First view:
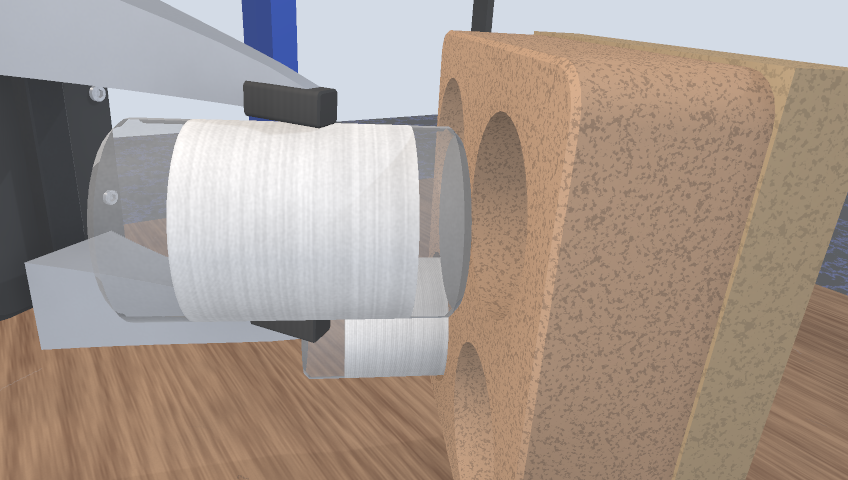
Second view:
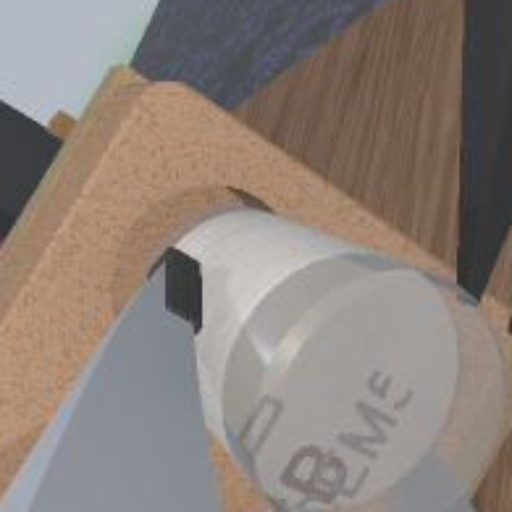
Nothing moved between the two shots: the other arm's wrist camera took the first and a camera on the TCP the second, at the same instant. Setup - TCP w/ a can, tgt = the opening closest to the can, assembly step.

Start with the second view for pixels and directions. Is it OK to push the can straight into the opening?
Yes. It's lined up and straight, so guide it straight in.
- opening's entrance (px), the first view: (494, 216)
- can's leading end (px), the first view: (453, 222)
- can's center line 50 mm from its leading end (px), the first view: (247, 221)
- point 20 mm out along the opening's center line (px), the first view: (415, 216)
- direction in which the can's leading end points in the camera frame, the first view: [0.99, 0.00, 0.13]
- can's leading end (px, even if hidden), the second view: (227, 298)
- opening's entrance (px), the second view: (208, 283)
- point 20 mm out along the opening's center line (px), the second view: (236, 302)
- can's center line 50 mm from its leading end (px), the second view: (317, 362)
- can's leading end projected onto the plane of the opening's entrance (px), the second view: (213, 288)
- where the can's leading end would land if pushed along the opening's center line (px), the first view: (493, 222)
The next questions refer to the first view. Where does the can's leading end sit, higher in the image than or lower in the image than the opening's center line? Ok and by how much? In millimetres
lower, 1.6 mm
